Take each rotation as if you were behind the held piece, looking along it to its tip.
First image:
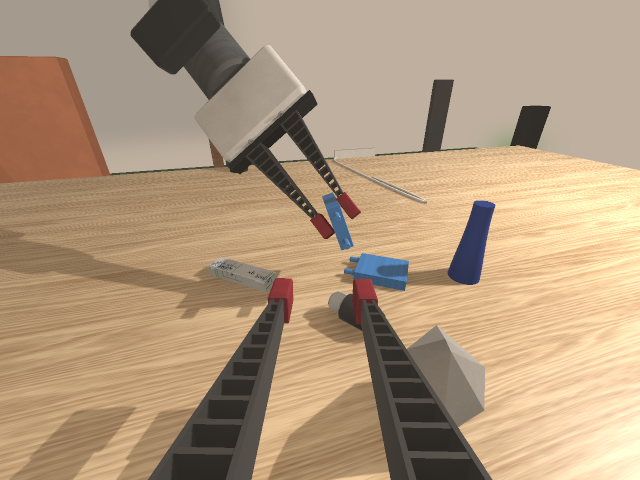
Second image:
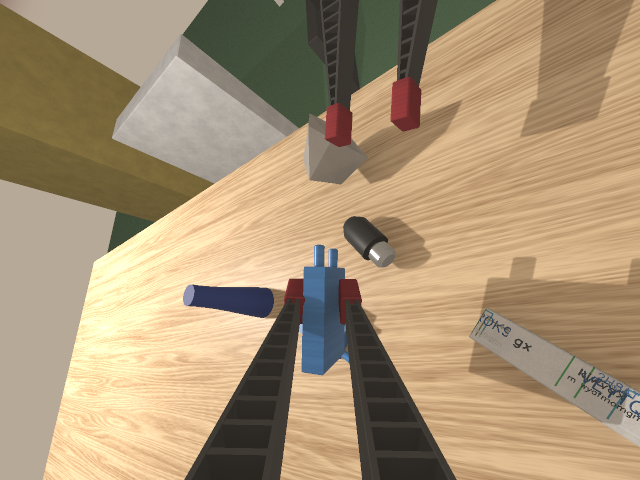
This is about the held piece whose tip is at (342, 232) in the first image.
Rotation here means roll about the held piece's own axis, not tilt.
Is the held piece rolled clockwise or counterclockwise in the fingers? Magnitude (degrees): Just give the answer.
Counterclockwise, 19°
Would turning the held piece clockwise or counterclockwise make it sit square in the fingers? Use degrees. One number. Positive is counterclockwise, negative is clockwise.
-19
